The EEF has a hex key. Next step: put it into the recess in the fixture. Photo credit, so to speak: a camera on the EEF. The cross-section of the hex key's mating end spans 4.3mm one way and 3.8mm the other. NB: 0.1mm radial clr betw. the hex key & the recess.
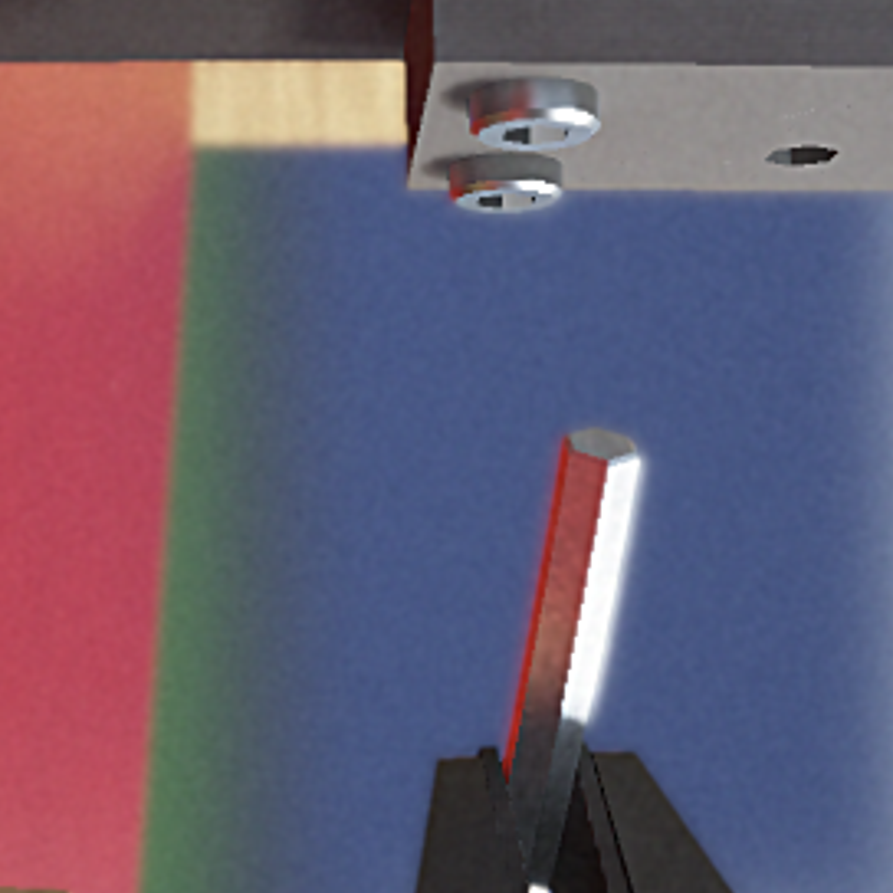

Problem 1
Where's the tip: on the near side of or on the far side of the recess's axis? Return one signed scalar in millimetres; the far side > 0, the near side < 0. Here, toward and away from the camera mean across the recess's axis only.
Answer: -11.4

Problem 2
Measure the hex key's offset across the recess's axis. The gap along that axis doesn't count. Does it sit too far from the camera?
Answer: No.

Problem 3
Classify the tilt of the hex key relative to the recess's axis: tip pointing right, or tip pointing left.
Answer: right

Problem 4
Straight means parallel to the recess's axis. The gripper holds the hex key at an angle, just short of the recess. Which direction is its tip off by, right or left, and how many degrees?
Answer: Right, 12 degrees

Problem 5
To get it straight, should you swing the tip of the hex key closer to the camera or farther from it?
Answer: farther

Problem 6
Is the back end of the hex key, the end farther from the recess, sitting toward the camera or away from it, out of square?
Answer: Away from it

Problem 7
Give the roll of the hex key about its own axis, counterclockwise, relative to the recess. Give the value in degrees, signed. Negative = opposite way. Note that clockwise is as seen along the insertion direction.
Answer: -5

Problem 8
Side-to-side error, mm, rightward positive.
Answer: -11.6 mm

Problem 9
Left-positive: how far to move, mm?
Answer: -11.6 mm

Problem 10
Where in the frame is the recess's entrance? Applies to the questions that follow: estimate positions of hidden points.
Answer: [801, 156]

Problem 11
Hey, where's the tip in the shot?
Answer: [601, 442]

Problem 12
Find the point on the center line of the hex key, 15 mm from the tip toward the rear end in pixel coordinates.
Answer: [555, 684]

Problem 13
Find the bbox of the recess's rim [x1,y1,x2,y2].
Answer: [765, 146, 838, 165]

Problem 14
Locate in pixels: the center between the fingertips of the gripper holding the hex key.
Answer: [521, 804]

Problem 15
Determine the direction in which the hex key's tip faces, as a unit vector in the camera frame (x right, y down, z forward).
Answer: [0.05, -0.92, -0.38]

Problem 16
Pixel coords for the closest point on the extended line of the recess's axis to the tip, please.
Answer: [816, 457]

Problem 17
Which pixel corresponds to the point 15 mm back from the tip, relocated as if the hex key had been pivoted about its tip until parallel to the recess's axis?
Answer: [603, 738]

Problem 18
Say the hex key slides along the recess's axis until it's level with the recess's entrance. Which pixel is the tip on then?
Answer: [591, 112]
